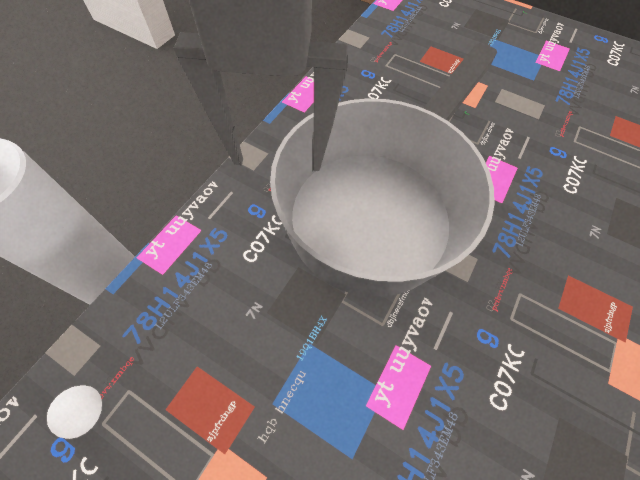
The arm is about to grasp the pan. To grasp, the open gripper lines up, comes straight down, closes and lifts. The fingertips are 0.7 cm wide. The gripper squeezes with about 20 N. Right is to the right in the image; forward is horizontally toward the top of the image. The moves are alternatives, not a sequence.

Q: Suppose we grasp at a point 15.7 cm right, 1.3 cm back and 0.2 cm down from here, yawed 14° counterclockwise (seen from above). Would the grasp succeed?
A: No

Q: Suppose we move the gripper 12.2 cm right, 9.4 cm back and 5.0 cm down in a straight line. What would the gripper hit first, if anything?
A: The pan

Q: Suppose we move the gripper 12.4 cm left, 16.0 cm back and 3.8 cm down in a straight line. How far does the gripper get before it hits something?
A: About 3.6 cm

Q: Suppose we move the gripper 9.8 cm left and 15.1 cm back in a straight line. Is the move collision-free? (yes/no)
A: yes
